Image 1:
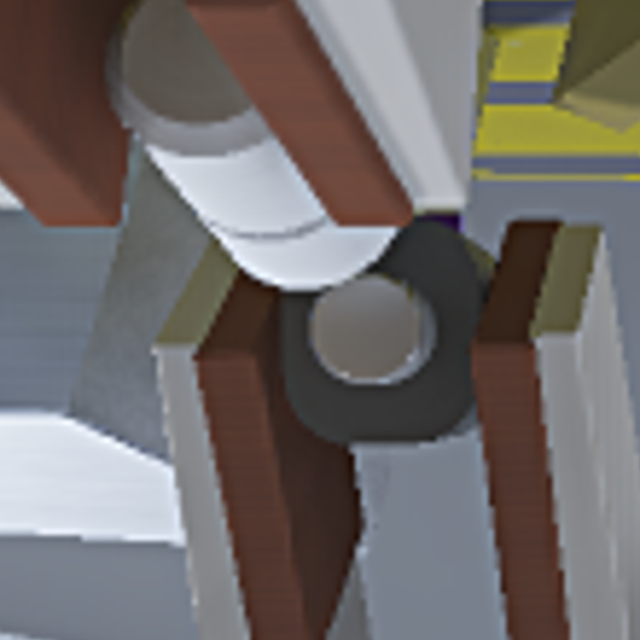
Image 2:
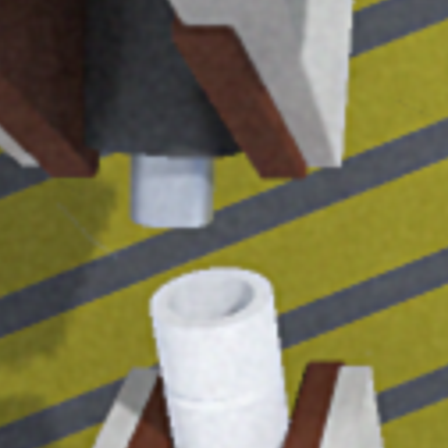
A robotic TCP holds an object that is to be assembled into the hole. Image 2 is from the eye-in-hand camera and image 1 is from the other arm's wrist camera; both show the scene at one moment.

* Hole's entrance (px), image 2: (211, 297)
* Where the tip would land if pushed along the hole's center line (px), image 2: (188, 323)
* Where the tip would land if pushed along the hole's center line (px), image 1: (323, 270)
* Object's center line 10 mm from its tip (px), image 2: (173, 121)

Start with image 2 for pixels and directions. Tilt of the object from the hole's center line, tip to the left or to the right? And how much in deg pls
10 deg left
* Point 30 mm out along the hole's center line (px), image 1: (405, 339)
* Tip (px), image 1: (365, 328)

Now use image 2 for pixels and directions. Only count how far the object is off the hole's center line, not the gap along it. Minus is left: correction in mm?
2.7 mm

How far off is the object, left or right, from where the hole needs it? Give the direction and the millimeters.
2.7 mm left

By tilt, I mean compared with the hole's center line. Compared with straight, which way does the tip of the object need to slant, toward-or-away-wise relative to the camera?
Away from the camera

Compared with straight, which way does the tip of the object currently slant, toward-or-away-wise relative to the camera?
Toward the camera
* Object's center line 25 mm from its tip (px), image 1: (413, 334)
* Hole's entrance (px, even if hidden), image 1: (310, 200)
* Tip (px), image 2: (171, 220)

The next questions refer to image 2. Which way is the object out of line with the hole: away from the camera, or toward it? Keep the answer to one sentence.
It is out of line toward the camera.
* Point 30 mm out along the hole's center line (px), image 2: (171, 33)
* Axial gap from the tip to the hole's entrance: 12.2 mm
